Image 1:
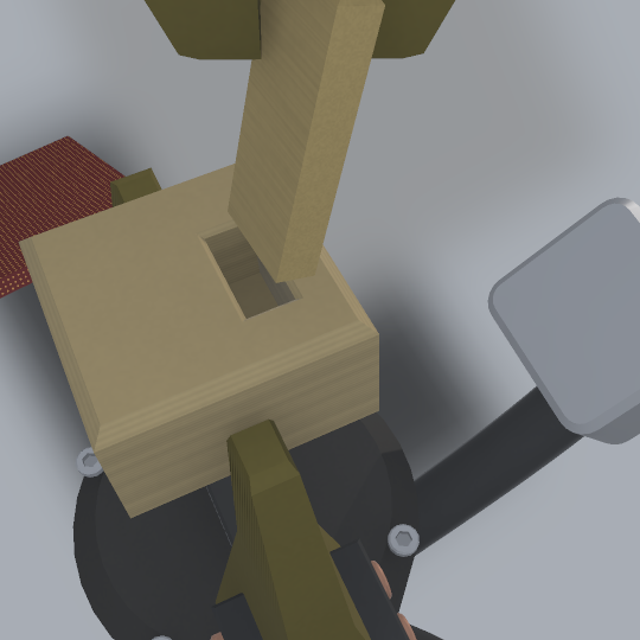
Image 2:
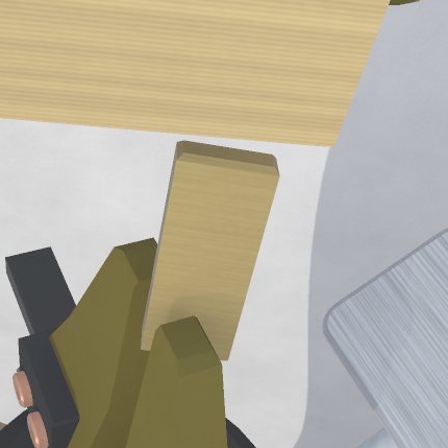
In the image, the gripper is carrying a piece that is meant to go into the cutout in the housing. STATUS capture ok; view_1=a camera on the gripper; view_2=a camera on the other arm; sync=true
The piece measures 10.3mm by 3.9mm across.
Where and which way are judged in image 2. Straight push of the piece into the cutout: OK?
Not yet. Swing the piece's back end 18 degrees farther from the camera, pivoting on its tip. Roll it 3 degrees clockwise, as seen from its back end. Shift the piece 5.7 mm left. Then slide it straight in.

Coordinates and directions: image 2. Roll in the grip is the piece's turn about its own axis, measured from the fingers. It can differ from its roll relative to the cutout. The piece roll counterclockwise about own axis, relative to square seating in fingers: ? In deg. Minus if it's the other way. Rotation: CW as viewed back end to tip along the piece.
27
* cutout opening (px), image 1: (248, 264)
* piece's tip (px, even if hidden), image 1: (268, 247)
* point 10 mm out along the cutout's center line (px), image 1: (234, 194)
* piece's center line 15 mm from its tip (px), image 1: (299, 100)
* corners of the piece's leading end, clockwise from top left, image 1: (235, 219), (260, 215), (304, 277), (277, 282)
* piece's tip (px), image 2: (228, 153)
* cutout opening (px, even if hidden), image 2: (181, 80)
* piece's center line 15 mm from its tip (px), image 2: (200, 274)
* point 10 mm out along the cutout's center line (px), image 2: (169, 157)
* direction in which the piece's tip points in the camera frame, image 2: [0.17, -0.79, -0.59]
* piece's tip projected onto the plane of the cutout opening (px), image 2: (243, 92)
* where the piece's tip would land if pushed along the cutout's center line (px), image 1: (277, 301)
